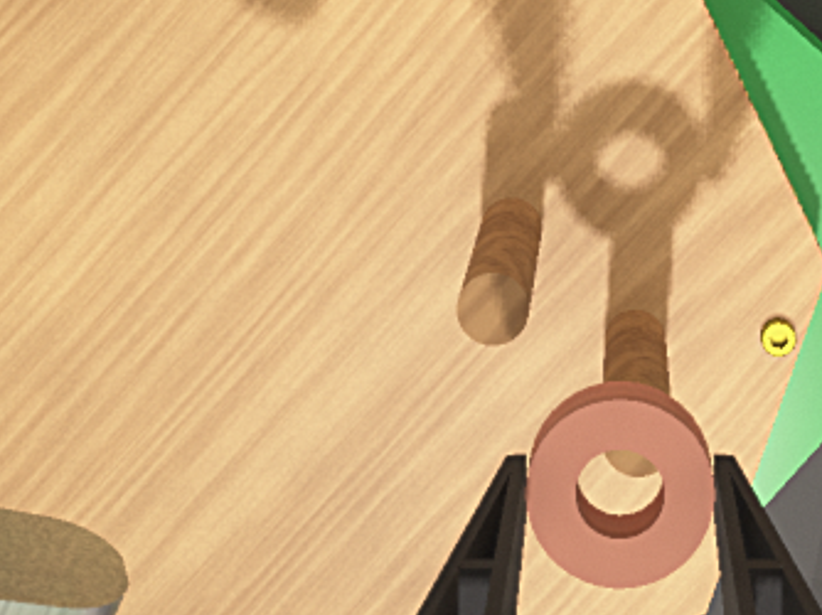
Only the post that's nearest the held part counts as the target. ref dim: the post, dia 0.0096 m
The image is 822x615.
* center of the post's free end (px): x=638, y=440
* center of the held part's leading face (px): x=620, y=471
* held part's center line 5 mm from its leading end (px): x=620, y=492
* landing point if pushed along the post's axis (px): x=619, y=413
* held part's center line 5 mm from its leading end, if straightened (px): x=620, y=491
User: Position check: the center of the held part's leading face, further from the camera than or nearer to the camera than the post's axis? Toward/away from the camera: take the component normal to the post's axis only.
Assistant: nearer
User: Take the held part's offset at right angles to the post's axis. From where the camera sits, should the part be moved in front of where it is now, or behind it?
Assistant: behind
